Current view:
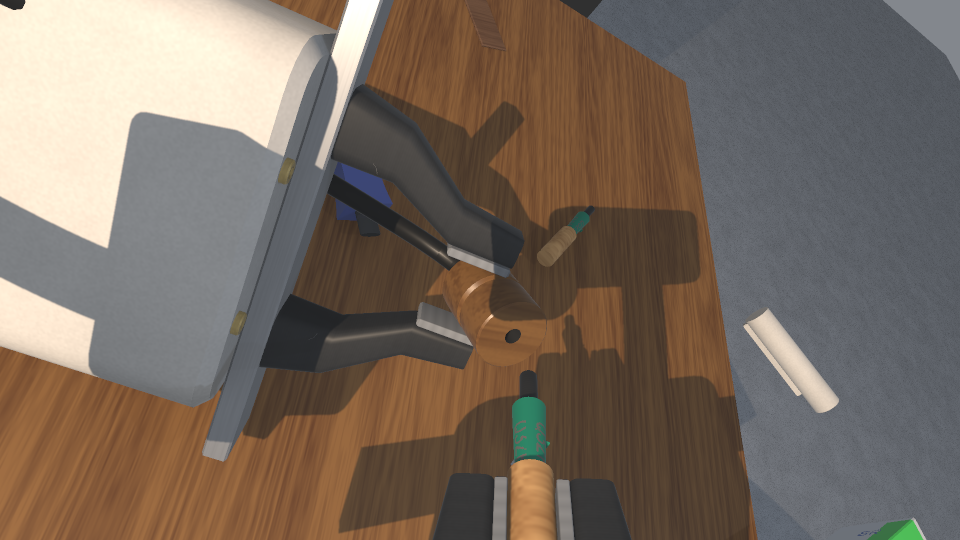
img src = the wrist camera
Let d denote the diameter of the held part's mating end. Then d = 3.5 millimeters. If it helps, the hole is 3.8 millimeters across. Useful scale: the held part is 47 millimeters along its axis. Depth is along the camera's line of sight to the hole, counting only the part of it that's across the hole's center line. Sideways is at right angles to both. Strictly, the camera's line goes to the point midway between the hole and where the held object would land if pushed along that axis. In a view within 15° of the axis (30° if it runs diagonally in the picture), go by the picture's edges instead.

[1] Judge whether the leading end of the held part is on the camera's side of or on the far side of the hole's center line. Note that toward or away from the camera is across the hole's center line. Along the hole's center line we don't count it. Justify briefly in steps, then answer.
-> Tip at (528, 376), hole at (512, 336)
Gap along the axis ≈ 10.7 mm
Pushed straight in, it lands at (506, 345)
Its miss has a component of 4.0 px away from the camera
Scale that way ≈ 3.34 px/mm
Offset = 4.0 / 3.34 = 1.2 mm
Final answer: Far side
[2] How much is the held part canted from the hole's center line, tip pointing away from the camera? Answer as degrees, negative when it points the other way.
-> 13
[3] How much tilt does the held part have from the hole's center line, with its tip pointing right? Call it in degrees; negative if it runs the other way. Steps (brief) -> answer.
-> Tip at (528, 376)
30 mm back along its center line: (530, 501)
If it were straight, that would be at (608, 491)
The difference has a component of 68.6 px left
At about 6.22 px/mm, that's 68.6 / 6.22 = 11.0 mm
Its rear end leans asin(11.0 / 30) = 22° that way, so its tip points right
Final answer: 22
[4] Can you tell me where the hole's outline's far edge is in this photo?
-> (516, 341)
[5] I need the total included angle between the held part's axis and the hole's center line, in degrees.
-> 25°
